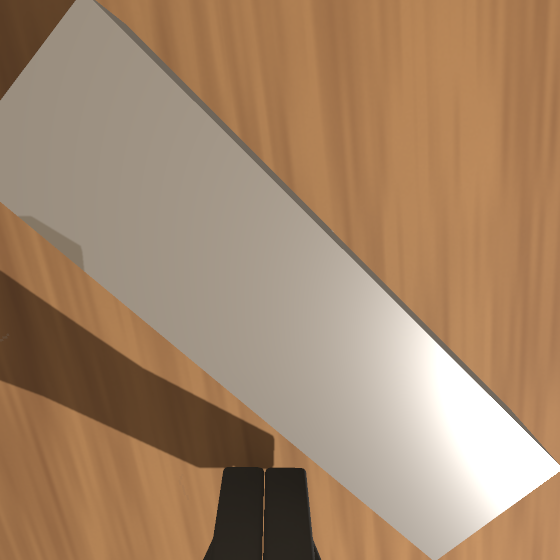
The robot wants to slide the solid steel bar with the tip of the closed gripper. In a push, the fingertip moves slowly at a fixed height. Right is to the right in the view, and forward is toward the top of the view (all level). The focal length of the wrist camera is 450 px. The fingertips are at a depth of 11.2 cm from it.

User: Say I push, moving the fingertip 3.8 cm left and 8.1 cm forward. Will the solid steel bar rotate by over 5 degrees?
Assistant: Yes.

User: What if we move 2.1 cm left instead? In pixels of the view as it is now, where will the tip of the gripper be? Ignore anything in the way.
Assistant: (179, 484)

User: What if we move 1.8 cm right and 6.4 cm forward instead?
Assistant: (349, 228)
